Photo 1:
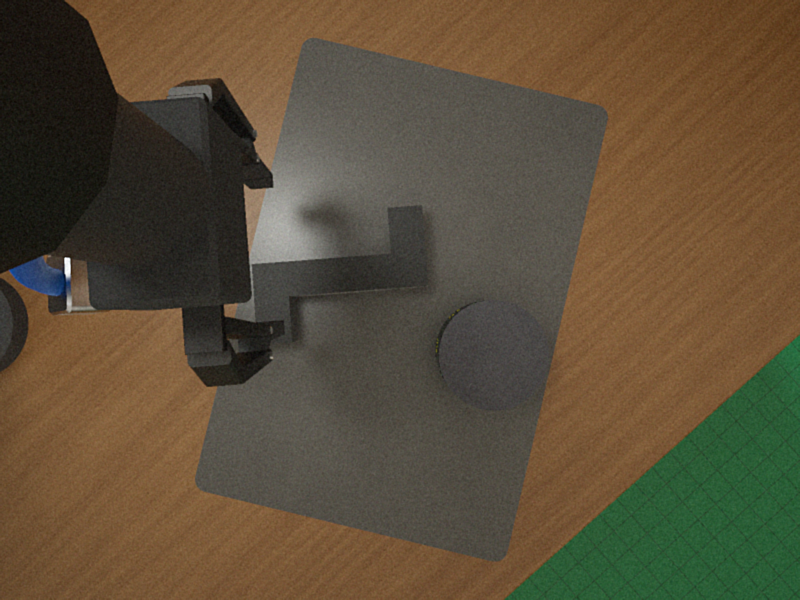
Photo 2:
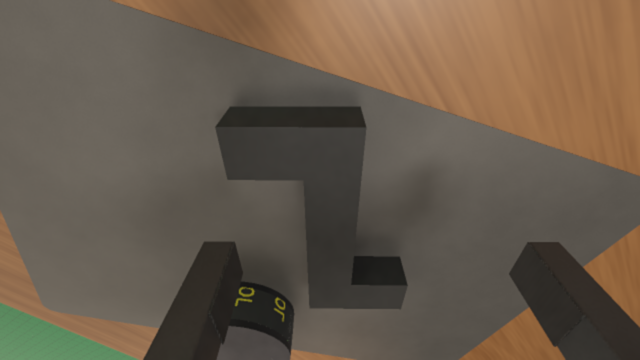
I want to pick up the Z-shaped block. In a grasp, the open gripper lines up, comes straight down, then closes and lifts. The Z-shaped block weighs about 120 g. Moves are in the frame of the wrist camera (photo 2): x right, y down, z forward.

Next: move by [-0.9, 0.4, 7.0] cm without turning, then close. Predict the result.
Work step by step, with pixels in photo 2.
Open fingertips: [257, 232] and [418, 232]
Their height above the table: 1.7 cm
Way in: clear.
The fingers overlap it by 0.6 cm from their tips.
Width at the pads: 2.7 cm
Once gripped, the pads press on it head-on.
Weight: about 120 g
Center of mass: [330, 225], 0.0 cm horizontally from the middle of where it's gripped
The pads can hold that.
Answer: It's held firmly, and lifts cleanly.

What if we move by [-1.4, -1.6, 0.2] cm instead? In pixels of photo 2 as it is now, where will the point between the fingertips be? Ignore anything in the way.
[334, 208]

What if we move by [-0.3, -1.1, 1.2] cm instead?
[363, 220]

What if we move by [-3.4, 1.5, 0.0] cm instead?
[277, 303]

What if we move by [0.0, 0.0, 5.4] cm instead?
[356, 229]

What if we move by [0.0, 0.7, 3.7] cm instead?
[361, 251]

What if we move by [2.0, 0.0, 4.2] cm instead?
[401, 233]
